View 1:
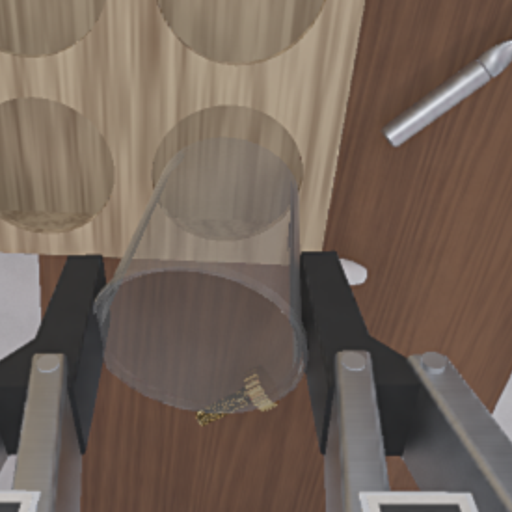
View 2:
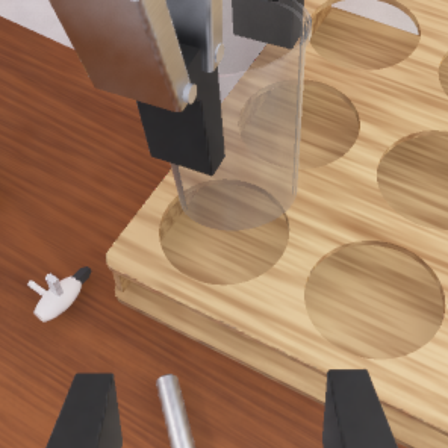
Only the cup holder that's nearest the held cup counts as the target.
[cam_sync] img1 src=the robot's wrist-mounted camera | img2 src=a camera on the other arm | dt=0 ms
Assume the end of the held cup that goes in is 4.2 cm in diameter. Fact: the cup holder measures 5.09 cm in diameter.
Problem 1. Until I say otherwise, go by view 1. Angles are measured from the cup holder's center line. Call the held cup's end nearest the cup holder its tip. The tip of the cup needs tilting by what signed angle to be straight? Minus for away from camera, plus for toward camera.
-9°
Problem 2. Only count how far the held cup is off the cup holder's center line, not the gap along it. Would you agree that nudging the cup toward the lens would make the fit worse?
Yes
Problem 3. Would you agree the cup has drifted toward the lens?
Yes
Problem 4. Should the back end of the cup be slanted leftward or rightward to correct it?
It should be slanted rightward.
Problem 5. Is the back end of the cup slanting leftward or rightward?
It slants leftward.
